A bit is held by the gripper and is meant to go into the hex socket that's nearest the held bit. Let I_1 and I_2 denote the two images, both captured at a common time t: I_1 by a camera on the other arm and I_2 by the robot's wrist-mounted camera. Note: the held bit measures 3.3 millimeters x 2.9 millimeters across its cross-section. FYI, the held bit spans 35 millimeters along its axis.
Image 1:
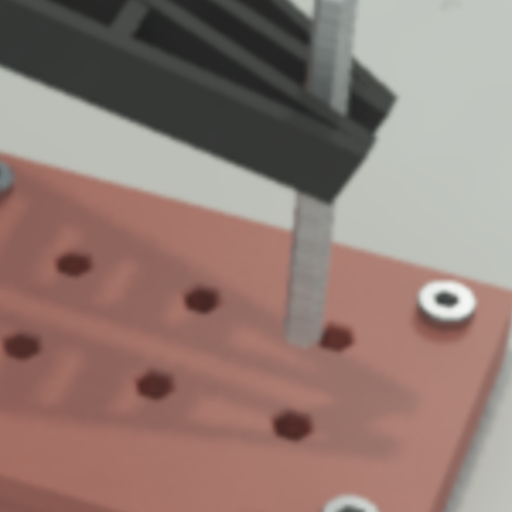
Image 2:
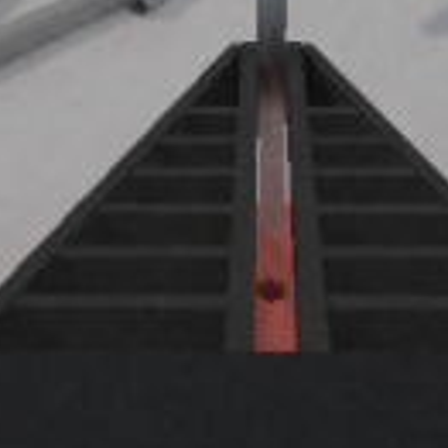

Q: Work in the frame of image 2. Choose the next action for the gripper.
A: It's lined up and straight, so guide it straight in.
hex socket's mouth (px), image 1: [292, 424]
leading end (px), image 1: [301, 336]
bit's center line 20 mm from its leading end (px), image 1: [321, 147]
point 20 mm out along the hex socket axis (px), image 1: [311, 249]
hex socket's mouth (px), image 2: [271, 289]
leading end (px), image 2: [271, 228]
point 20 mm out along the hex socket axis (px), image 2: [272, 168]
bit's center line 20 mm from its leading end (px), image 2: [271, 97]
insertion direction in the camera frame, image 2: [0.01, 0.80, 0.61]
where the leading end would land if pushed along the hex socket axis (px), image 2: [271, 289]
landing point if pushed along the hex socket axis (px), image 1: [292, 424]
